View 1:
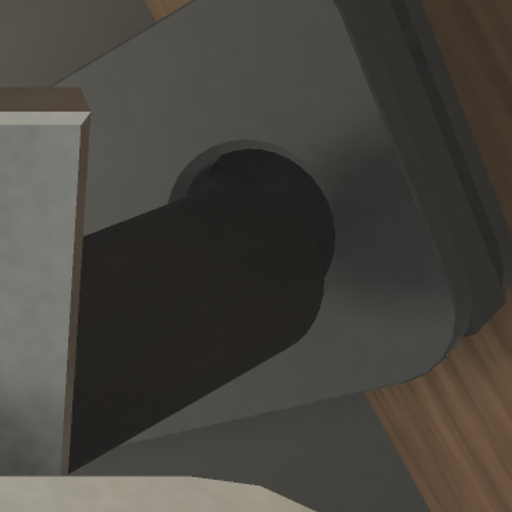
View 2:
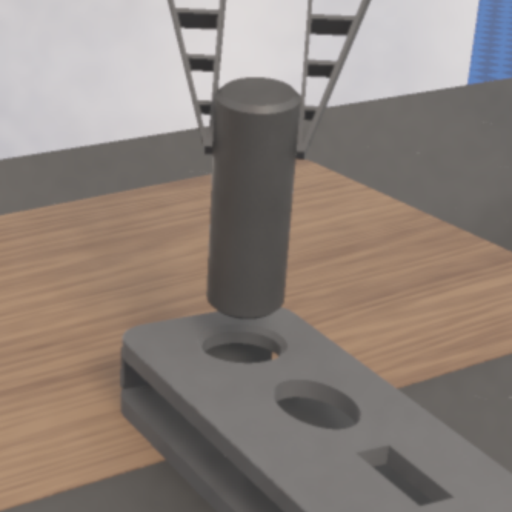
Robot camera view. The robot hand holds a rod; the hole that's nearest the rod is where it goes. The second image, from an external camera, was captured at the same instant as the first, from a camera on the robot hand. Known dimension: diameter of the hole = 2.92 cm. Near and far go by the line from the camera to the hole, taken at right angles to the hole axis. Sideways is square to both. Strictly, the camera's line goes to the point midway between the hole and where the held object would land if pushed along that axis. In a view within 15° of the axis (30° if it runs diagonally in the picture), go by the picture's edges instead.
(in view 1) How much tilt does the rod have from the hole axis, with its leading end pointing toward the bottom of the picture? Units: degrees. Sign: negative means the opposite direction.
5
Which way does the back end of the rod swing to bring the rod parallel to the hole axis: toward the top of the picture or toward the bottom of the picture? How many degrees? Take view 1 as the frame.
down, 5°
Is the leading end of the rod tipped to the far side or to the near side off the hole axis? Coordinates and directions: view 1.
near side
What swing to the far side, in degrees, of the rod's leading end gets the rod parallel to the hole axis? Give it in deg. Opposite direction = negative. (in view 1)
5
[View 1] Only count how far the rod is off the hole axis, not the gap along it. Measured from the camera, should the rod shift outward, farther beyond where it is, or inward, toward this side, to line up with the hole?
Outward
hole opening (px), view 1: [248, 235]
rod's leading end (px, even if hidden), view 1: [249, 268]
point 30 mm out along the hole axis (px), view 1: [158, 290]
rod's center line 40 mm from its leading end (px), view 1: [87, 345]
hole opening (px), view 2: [242, 343]
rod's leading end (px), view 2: [245, 301]
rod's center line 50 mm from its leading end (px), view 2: [253, 176]
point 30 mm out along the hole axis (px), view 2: [247, 267]
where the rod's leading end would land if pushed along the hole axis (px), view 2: [242, 335]
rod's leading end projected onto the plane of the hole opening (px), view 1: [286, 243]
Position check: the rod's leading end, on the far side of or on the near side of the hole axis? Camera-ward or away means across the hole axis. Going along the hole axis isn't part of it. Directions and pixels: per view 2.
far side
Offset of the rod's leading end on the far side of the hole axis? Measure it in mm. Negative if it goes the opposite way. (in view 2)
7.0
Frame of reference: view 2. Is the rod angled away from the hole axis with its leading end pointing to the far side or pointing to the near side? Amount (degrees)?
far side, 7°
